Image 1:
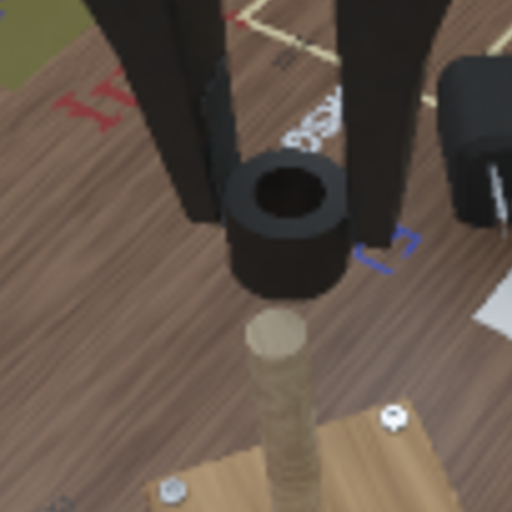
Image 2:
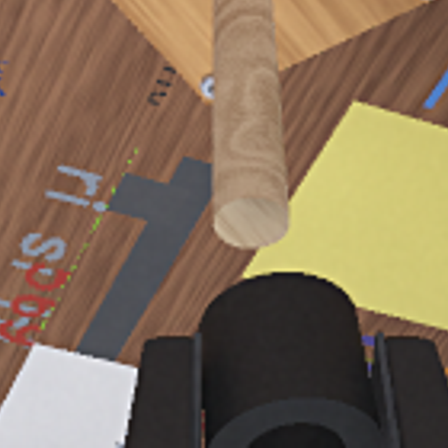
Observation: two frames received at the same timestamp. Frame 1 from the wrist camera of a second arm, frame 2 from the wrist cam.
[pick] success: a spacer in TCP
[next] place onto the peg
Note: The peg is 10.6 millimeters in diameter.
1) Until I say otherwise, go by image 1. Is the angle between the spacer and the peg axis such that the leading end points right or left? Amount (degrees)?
left, 4°
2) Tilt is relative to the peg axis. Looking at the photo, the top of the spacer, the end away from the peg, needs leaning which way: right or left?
left
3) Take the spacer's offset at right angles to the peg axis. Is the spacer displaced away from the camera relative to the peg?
Yes
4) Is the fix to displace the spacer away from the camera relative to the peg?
No
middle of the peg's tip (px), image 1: [276, 333]
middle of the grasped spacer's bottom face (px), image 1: [288, 257]
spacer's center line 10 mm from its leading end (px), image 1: [289, 213]
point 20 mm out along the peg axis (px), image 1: [266, 254]
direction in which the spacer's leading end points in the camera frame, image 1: [-0.06, 0.52, 0.85]
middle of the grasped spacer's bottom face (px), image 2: [277, 324]
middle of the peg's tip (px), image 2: [251, 223]
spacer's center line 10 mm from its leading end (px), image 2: [288, 409]
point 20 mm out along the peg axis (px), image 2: [258, 373]
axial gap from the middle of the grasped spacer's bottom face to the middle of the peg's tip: 16.1 mm
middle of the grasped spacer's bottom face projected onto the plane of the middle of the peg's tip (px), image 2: [270, 207]
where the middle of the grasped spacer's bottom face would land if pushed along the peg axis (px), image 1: [295, 320]
